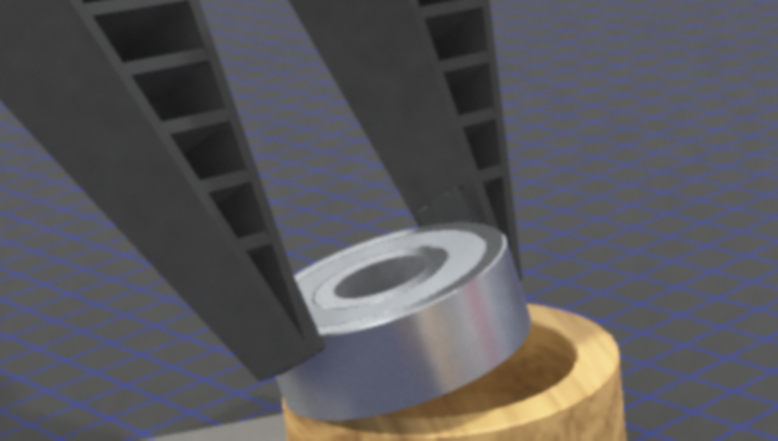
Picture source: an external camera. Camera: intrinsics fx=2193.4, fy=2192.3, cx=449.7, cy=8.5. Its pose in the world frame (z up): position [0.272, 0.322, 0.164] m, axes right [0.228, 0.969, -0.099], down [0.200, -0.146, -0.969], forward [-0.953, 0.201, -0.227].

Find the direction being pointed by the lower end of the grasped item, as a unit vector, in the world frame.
[0.06, 0.19, -0.98]
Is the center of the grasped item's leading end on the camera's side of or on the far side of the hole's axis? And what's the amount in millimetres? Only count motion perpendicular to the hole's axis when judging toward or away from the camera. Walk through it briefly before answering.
Lower end at (407, 357), hole at (449, 363)
Gap along the axis ≈ 4.3 mm
Pushed straight in, it lands at (410, 384)
Its miss has a component of 16.2 px towards the camera
Scale that way ≈ 2.58 px/mm
Offset = 16.2 / 2.58 = 6.3 mm
Final answer: 6.3 mm to the camera's side
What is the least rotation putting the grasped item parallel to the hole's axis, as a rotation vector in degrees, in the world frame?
[-11, 3, 0]
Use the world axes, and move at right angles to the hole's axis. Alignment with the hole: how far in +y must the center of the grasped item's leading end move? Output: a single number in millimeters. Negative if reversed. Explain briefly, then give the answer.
Move right ≈ 6.1 mm, along [0.18, 0.98, 0.00]
Move away from the camera ≈ 6.3 mm, along [-0.98, 0.18, 0.00]
y: 6.1 × 0.98 + 6.3 × 0.18 = 7.1 mm
Final answer: 7.1
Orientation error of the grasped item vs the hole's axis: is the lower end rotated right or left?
right
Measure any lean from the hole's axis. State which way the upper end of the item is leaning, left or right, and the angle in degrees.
Left, 12 degrees
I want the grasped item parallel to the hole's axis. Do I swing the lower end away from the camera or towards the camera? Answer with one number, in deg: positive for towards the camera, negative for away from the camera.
-1
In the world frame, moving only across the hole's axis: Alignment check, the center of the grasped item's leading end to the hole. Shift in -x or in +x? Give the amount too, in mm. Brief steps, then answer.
Move right ≈ 6.1 mm, along [0.18, 0.98, 0.00]
Move away from the camera ≈ 6.3 mm, along [-0.98, 0.18, 0.00]
x: 6.1 × 0.18 + 6.3 × -0.98 = -5.1 mm
Final answer: 5.1 mm -x
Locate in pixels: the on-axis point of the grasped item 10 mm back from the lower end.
(387, 296)
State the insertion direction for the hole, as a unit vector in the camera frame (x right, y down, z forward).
[0.10, 0.97, 0.23]
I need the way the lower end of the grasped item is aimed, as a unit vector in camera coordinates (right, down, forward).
[0.30, 0.93, 0.21]
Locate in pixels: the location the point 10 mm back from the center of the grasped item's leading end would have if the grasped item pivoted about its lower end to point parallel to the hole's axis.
(400, 294)
